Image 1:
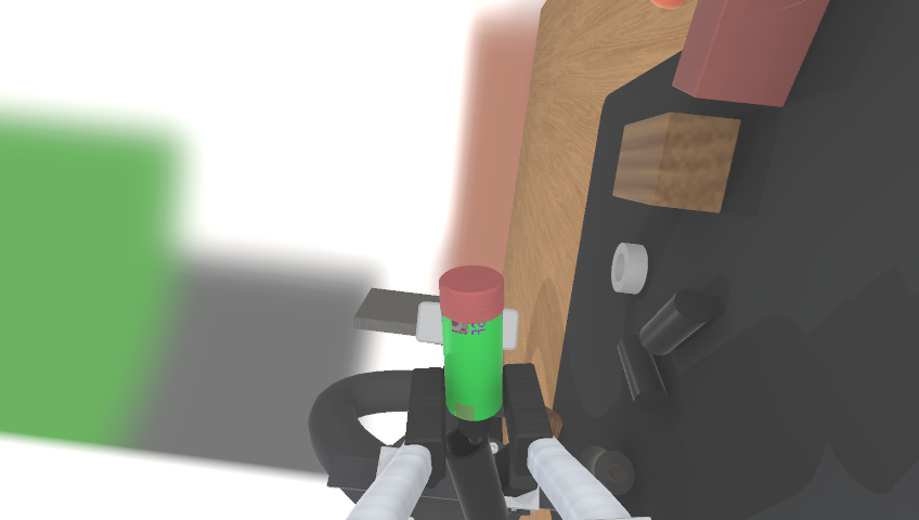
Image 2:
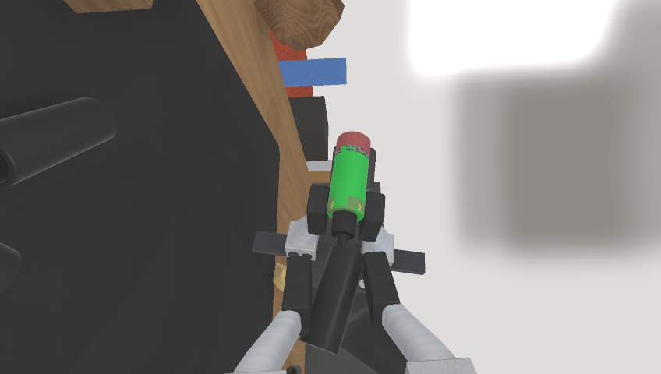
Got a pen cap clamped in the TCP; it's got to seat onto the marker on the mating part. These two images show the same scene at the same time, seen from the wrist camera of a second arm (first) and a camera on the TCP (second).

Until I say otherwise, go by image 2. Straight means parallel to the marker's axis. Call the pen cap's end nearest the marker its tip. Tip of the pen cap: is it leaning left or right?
Right.

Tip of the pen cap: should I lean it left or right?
Left.

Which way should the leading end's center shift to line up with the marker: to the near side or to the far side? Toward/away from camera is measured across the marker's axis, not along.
far side

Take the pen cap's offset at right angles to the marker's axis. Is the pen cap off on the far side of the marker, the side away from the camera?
No
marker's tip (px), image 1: [474, 440]
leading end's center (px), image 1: [464, 441]
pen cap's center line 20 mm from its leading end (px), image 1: [477, 484]
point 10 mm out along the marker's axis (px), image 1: [475, 464]
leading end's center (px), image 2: [348, 253]
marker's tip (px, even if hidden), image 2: [340, 249]
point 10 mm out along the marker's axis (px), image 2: [338, 273]
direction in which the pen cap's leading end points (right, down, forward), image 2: [0.31, -0.82, 0.48]
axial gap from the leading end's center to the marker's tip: 2 mm
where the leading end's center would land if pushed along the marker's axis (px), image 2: [348, 249]
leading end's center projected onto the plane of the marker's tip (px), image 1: [464, 437]

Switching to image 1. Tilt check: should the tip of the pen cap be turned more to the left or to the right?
right

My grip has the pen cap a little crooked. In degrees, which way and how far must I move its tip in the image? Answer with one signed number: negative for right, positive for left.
-11°
